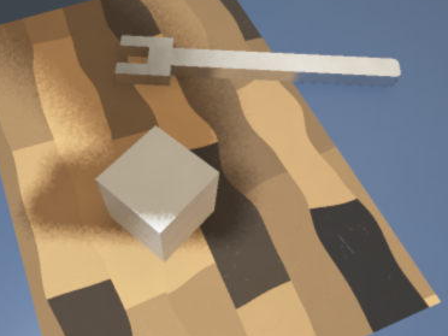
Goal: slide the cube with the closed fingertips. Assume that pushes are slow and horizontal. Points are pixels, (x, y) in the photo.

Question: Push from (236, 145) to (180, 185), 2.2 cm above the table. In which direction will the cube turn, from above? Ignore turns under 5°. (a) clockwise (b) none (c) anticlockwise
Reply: b
